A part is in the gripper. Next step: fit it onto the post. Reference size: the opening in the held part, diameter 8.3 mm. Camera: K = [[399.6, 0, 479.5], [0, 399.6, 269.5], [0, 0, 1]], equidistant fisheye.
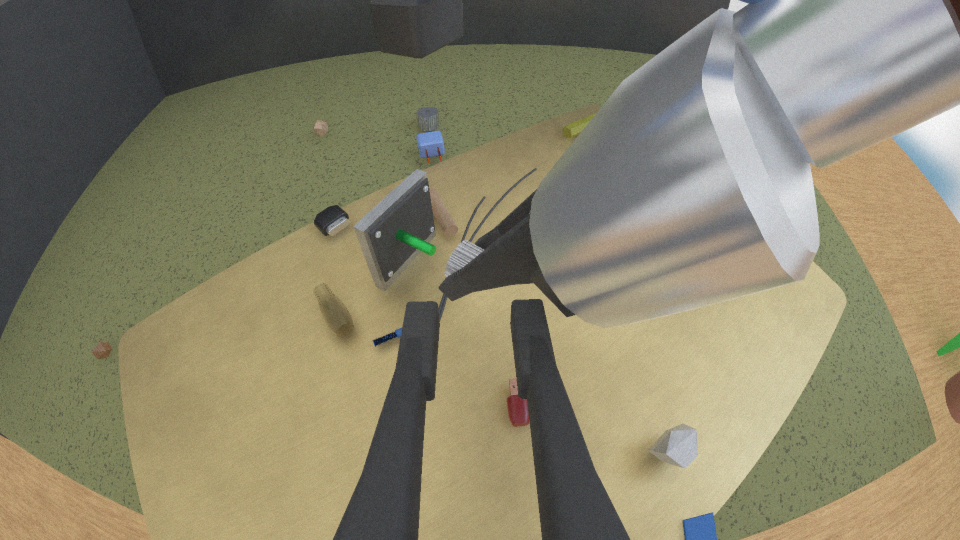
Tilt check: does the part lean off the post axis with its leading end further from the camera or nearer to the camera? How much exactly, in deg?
nearer, 6 degrees
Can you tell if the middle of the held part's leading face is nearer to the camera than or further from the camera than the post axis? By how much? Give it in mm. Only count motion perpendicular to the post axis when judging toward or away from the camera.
nearer, 20.1 mm
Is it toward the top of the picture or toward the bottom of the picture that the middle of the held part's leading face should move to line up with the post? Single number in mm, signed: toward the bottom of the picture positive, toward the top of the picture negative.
2.1
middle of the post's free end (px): (432, 250)
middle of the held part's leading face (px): (456, 258)
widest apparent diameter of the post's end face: 11 px
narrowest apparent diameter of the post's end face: 5 px
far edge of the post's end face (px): (435, 252)
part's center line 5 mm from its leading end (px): (463, 262)
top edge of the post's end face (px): (435, 245)
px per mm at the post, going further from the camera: 0.7
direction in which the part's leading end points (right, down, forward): [-0.85, -0.47, 0.24]
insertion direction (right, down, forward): [-0.85, -0.41, 0.34]
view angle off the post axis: 63 degrees
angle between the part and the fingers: 61 degrees
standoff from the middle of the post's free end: 27.1 mm
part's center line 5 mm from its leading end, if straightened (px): (463, 262)
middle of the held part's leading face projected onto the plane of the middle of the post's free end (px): (421, 241)
